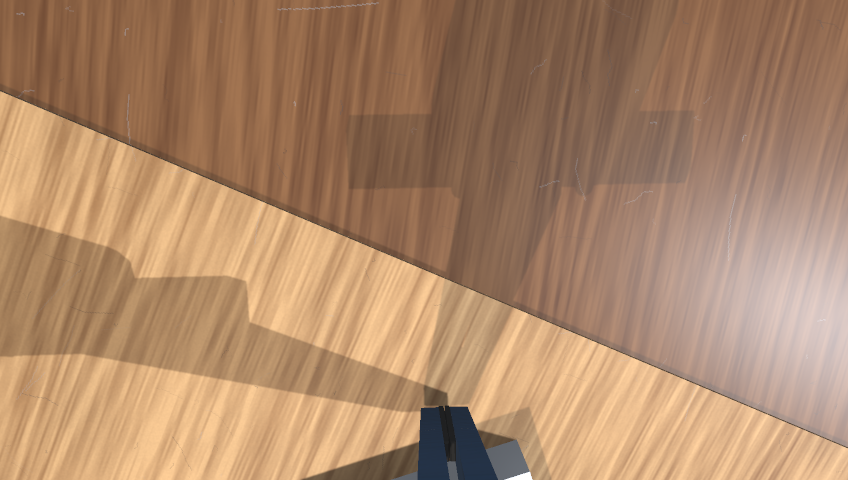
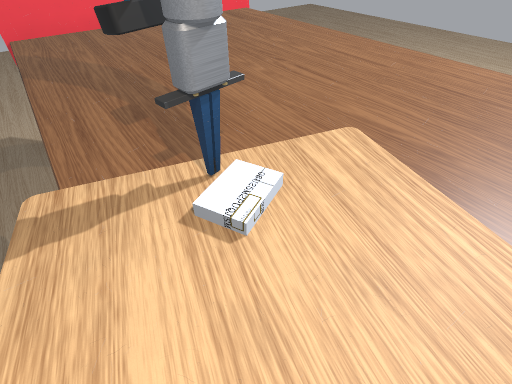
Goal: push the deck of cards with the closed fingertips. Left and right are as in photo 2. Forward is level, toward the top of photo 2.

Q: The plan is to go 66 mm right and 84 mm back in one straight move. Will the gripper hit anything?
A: Yes
